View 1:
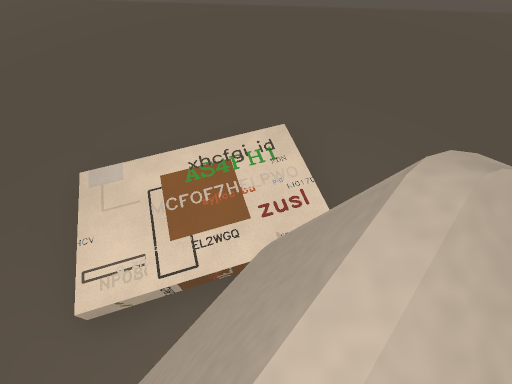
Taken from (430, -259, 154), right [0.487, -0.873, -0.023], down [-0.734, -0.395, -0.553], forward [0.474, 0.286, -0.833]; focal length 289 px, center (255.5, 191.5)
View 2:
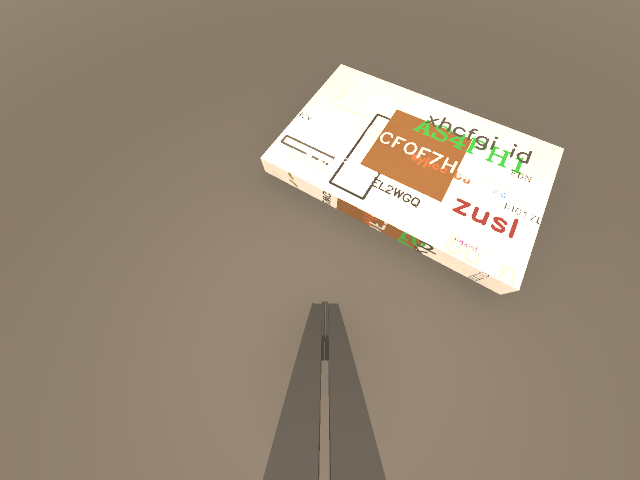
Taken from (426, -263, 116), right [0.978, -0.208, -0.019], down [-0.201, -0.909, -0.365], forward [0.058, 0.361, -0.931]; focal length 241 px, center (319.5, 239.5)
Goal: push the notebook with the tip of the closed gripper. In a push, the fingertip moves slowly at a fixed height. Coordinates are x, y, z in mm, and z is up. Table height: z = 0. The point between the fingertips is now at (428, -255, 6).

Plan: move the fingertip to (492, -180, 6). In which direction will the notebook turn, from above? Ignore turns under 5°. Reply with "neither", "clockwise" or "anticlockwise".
neither

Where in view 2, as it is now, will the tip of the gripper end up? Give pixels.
(407, 154)

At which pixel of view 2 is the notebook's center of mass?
(407, 160)

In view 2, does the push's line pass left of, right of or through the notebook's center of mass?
Through it

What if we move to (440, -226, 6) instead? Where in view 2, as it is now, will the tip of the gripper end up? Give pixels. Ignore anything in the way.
(337, 247)

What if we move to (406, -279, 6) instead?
(284, 386)

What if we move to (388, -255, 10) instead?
(230, 333)

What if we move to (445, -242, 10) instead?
(356, 274)

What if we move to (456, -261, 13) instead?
(396, 312)
